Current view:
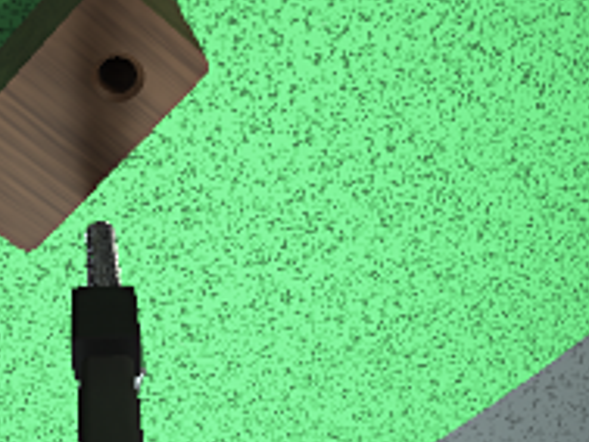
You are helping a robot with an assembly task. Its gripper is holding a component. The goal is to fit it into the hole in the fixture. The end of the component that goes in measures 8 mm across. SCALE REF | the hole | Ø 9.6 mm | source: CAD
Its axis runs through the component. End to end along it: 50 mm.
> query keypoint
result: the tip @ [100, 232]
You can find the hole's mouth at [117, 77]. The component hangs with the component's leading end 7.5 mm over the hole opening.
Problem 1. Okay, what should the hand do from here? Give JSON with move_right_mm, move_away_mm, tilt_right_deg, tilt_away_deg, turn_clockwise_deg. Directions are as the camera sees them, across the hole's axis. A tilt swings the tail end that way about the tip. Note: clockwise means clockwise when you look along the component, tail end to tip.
{"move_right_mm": 8.4, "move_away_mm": -37.8, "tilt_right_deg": 0, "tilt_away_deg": -6, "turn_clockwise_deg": 0}

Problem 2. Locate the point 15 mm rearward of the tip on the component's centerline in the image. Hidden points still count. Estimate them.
[103, 270]

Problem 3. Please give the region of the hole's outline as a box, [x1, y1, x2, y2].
[98, 58, 137, 96]

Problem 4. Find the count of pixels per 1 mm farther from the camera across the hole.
3.9

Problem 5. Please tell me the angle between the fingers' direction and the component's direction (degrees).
8°

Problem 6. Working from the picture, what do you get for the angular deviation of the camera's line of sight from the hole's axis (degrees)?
20°

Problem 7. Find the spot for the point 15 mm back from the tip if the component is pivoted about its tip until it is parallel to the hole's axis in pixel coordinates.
[102, 265]

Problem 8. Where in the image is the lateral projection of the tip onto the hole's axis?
[119, 88]

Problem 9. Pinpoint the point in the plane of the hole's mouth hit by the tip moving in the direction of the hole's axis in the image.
[99, 217]
